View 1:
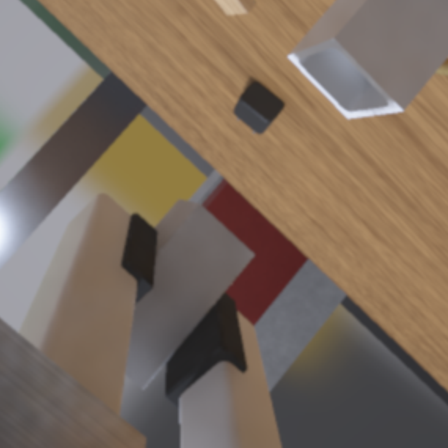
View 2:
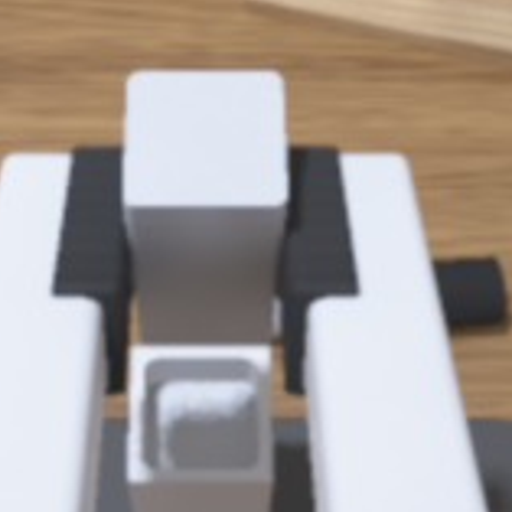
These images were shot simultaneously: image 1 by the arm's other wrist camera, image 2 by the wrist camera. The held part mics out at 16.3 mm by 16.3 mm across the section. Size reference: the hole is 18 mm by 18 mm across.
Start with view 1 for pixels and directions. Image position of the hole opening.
(341, 82)

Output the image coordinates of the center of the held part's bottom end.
(215, 225)

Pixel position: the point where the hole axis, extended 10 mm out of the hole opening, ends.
(313, 114)

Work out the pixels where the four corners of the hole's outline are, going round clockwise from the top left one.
(295, 60), (335, 46), (392, 105), (346, 112)

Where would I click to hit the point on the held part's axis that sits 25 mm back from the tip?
(138, 317)

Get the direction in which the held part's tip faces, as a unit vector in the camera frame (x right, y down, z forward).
[0.65, -0.75, 0.14]

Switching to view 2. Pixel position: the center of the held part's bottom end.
(205, 286)

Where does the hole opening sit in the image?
(200, 412)

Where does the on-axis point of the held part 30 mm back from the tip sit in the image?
(205, 160)

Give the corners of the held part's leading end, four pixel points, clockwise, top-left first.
(142, 229), (269, 229), (272, 347), (138, 347)

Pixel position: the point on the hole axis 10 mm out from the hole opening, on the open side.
(200, 387)

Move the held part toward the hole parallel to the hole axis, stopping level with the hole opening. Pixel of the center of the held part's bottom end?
(205, 412)

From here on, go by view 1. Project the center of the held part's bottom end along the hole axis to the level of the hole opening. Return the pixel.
(339, 79)

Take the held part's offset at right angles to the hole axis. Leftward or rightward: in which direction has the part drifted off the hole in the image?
Leftward

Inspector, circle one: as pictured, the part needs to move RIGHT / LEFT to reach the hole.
Right
